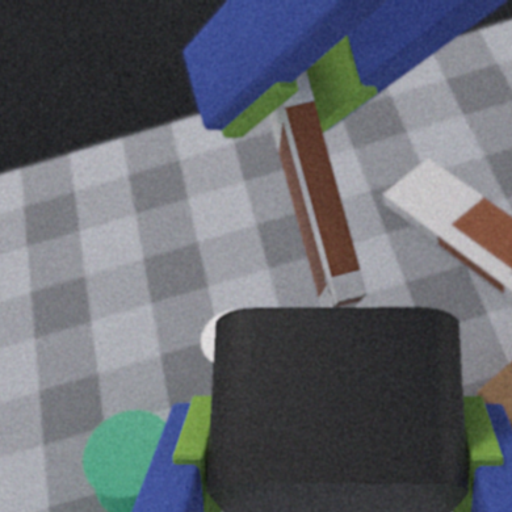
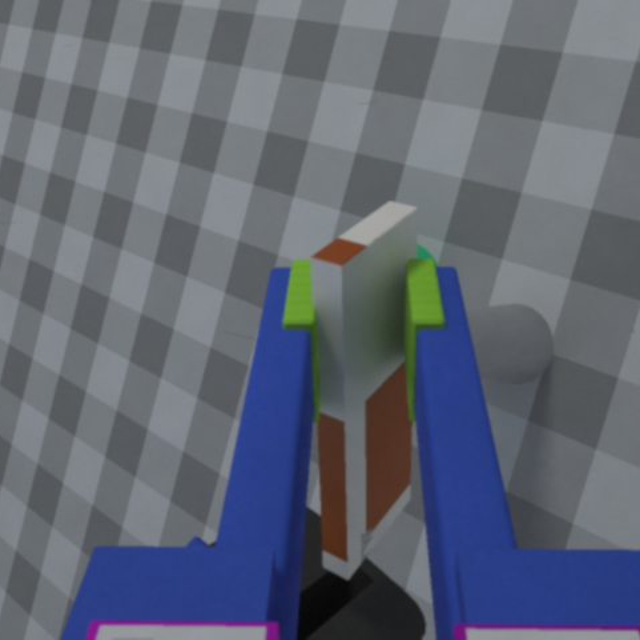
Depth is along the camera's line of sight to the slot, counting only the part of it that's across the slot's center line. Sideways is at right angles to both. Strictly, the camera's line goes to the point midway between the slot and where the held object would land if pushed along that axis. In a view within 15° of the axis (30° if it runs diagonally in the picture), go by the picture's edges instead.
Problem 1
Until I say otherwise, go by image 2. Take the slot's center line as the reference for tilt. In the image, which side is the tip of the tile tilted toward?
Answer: Right
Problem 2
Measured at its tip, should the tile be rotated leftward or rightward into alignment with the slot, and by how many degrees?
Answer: Leftward, 19°
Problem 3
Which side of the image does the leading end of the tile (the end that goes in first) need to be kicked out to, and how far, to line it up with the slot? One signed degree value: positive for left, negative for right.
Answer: 19°
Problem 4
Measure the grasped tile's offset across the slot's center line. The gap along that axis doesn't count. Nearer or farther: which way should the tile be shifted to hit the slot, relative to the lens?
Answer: Nearer
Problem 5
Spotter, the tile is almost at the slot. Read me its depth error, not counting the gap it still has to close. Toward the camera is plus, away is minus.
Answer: -8.3 mm
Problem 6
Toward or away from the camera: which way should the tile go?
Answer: Toward the camera
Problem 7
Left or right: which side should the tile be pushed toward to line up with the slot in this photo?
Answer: left
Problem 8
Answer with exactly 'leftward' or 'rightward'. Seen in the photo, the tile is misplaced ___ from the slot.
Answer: rightward
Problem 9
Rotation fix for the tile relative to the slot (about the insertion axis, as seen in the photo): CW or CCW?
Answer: CW
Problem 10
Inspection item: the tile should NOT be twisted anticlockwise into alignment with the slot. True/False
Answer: True
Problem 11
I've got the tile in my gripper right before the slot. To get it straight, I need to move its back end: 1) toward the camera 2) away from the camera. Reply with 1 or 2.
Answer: 2
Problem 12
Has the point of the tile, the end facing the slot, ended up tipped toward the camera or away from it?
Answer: Away from it
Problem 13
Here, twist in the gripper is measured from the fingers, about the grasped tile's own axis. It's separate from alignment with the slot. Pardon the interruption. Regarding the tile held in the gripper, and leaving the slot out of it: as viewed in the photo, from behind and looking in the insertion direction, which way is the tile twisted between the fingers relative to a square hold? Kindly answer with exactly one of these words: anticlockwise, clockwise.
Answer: clockwise
